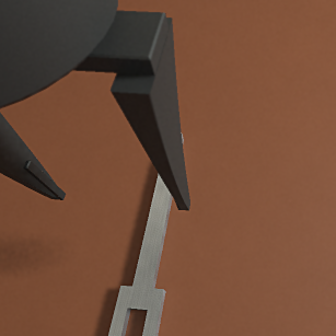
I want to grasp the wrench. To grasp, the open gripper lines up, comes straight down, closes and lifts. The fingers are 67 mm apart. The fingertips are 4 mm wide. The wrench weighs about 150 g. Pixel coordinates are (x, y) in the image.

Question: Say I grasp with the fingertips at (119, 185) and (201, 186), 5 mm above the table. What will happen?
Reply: It's held firmly, and lifts cleanly.
